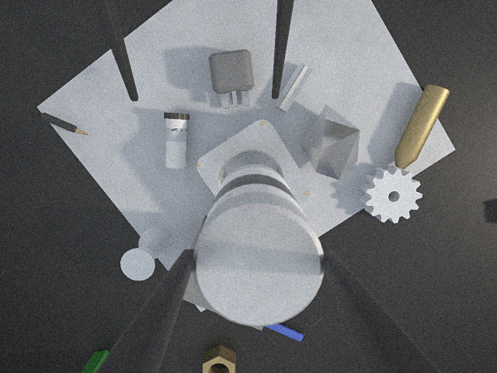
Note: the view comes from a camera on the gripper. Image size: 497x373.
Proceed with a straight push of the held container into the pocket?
Not yet. Move the held container 2.4 mm toward the bottom of the picture. Then push it straight in.
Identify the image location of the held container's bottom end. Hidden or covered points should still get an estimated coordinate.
(253, 199)
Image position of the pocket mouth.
(251, 182)
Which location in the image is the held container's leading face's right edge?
(287, 199)
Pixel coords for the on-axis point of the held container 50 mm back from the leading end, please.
(255, 221)
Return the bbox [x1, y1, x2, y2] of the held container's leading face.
[220, 166, 287, 231]
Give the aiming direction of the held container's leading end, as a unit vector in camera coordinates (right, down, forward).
[0.00, -0.20, 0.98]
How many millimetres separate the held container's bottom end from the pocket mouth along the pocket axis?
Unclear from nearly end-on: probably 61 to 94 mm. A side view would settle it.
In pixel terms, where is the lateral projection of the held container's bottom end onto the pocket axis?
(251, 202)
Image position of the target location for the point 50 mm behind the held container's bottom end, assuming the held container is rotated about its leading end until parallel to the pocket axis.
(255, 221)
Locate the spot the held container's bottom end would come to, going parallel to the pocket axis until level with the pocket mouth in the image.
(252, 179)
